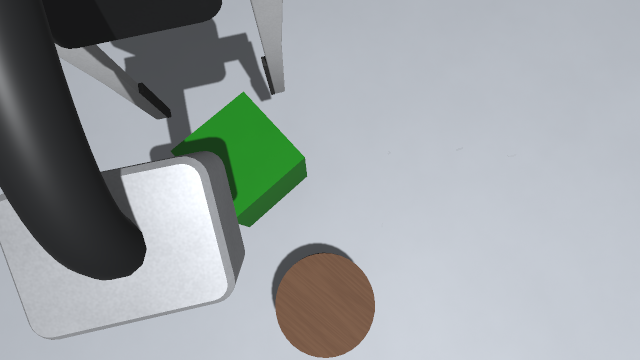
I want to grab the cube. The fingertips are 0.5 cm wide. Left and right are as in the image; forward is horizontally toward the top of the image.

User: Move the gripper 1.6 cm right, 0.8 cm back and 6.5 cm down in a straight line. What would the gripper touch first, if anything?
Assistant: The cube
